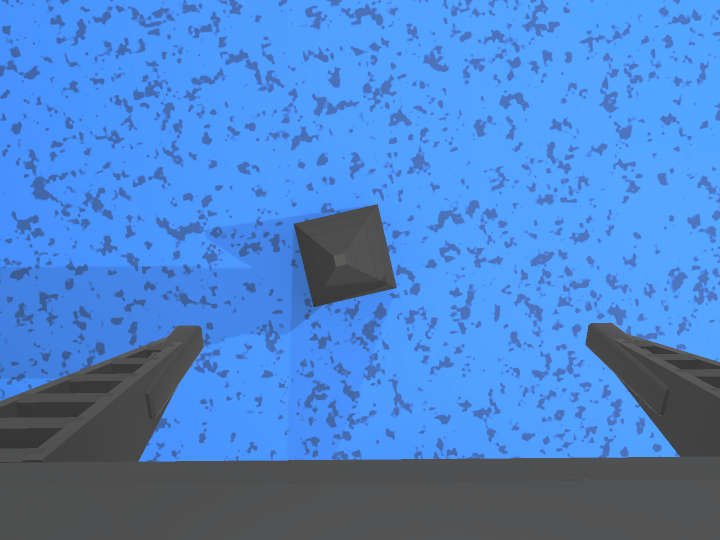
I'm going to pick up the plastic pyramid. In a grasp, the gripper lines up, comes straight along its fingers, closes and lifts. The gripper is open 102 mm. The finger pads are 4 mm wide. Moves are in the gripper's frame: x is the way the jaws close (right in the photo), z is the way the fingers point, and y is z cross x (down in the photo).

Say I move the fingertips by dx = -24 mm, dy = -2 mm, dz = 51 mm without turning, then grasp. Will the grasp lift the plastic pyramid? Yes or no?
Yes
